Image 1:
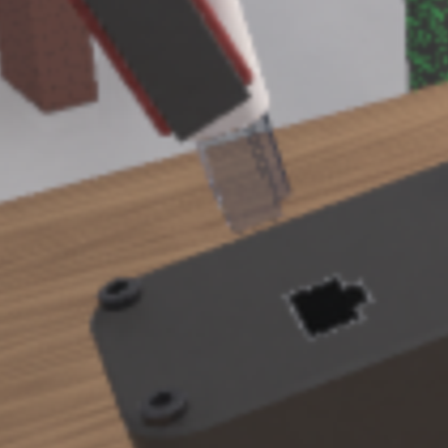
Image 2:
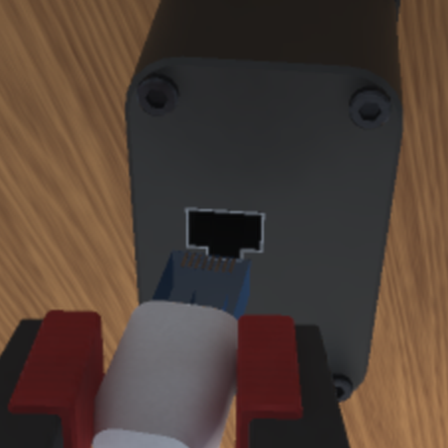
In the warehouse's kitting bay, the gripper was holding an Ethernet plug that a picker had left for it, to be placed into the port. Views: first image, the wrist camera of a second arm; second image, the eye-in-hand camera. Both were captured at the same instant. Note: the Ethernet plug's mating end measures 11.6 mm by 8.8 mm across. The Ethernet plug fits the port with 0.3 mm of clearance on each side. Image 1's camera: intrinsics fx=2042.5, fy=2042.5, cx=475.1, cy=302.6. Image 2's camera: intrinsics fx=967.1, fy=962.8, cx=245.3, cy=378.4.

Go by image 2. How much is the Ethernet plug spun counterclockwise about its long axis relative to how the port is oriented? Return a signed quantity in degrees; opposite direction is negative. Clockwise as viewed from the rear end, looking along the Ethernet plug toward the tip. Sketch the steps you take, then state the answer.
Across its tip, its midline runs from (173, 267) to (250, 277)
Matched to the port, that would run from (173, 267) to (250, 277)
So it's rolled about 0°
So: 0

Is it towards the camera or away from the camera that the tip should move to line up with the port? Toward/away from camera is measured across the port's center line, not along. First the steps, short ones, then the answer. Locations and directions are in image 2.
Image 2: tip at (211, 272), port at (224, 230)
Image 1: tip at (247, 203), port at (323, 307)
Let g be the gap along the axis, d the offset away from image 2's camera, and s the offset to the right in image 2
s ≈ -0.9 mm
In image 2 it looks 6.4 mm out along the axis: 0.58 g + 0.82 d = 6.4
In image 1 it looks 15.4 mm out along the axis: 0.86 g - 0.02 d + 0.51 s = 15.4
Solving: g = 18.3 mm, d = -5.2 mm
So: Away
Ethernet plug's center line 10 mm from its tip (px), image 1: (225, 138)
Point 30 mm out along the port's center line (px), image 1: (260, 108)
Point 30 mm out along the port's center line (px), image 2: (204, 349)
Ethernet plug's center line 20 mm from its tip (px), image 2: (180, 360)
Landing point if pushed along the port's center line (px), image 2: (224, 203)
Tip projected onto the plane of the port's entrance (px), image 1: (286, 322)

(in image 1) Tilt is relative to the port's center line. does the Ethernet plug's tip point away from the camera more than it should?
yes

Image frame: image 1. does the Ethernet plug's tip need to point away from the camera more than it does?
no
